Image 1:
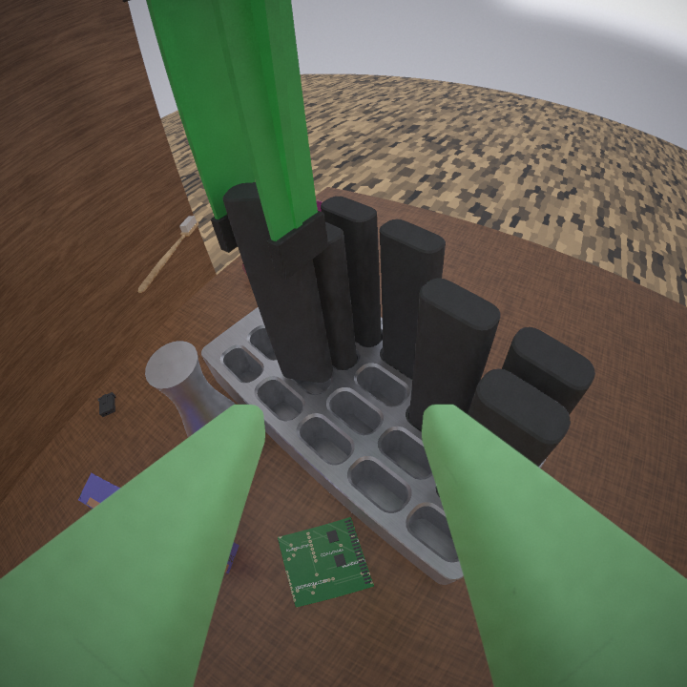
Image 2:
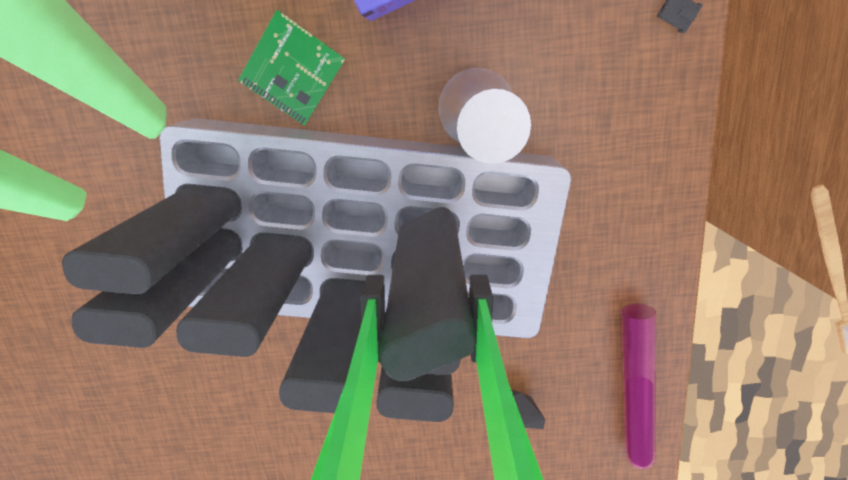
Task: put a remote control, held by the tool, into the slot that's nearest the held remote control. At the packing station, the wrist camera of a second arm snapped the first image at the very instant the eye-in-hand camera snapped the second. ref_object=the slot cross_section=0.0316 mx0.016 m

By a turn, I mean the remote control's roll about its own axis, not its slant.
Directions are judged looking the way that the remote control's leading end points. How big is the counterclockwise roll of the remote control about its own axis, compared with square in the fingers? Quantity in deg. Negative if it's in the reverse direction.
25.9
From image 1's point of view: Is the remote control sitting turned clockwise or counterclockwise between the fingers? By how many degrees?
counterclockwise, 25.9°
